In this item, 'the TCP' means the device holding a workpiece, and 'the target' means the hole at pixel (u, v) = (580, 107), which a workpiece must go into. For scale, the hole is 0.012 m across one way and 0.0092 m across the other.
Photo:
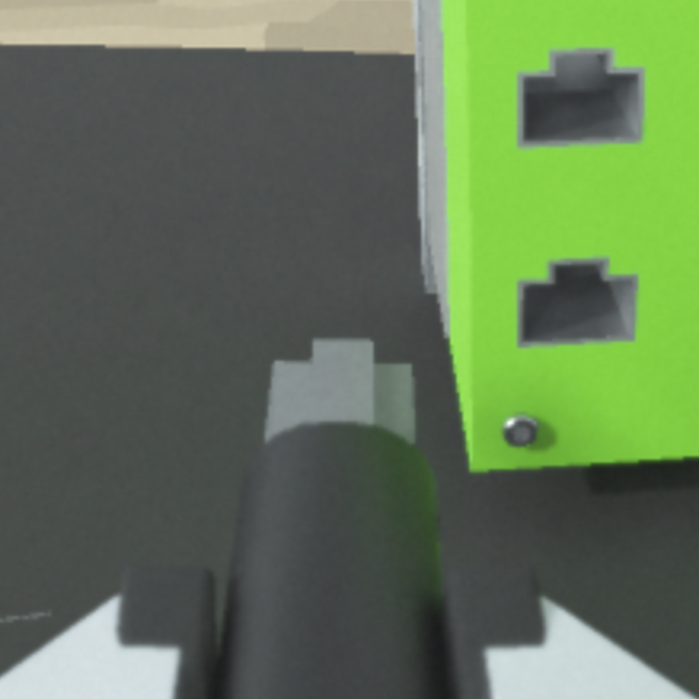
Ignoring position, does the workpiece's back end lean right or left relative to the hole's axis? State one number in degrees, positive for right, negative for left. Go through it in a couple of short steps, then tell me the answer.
Leading end at (342, 394)
30 mm back along its center line: (333, 622)
If it were straight, that would be at (348, 620)
The difference has a component of 15.0 px left
At about 14.59 px/mm, that's 15.0 / 14.59 = 1.0 mm
Its back end leans asin(1.0 / 30) = 2° that way, so its leading end points right
So: -2
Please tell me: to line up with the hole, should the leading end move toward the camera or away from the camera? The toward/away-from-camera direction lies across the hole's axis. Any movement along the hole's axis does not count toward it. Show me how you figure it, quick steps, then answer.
Leading end at (342, 394), hole at (580, 107)
Gap along the axis ≈ 32.3 mm
Pushed straight in, it lands at (337, 236)
Its miss has a component of 69.3 px away from the camera
Scale that way ≈ 8.94 px/mm
Offset = 69.3 / 8.94 = 7.8 mm
So: Toward
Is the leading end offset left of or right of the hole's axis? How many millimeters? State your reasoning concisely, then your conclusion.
Leading end at (342, 394), hole at (580, 107)
Gap along the axis ≈ 32.3 mm
Pushed straight in, it lands at (337, 236)
Its miss has a component of 267.6 px left
Scale that way ≈ 9.67 px/mm
Offset = 267.6 / 9.67 = 27.7 mm
So: Left, 27.7 mm
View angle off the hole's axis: 22 deg
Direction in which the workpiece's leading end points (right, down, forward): [0.06, -0.42, 0.90]
